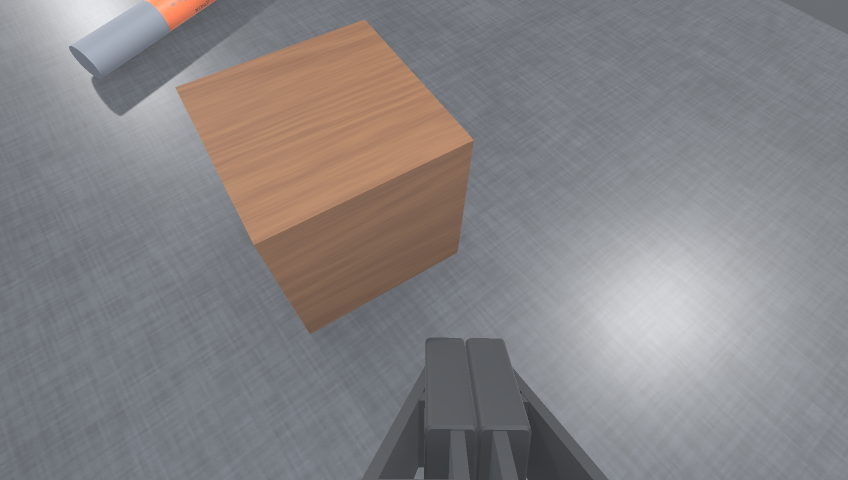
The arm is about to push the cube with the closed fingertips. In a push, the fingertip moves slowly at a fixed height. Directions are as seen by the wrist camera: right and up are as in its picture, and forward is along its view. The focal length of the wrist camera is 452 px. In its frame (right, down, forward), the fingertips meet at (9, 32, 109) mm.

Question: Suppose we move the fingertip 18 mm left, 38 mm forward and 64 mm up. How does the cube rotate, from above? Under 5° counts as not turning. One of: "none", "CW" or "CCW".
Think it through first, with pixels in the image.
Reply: The push goes from (463, 371) to (398, 140).
In the image, it goes mostly up.
The center of mass is at (336, 181). Projected to the push's height, it's at (334, 172).
The push's line passes right of the center of mass.
Pushing up, right of the center of mass, turns it counterclockwise.
Answer: CCW

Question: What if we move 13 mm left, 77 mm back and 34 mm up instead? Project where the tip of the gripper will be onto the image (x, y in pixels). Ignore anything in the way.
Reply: (380, 201)
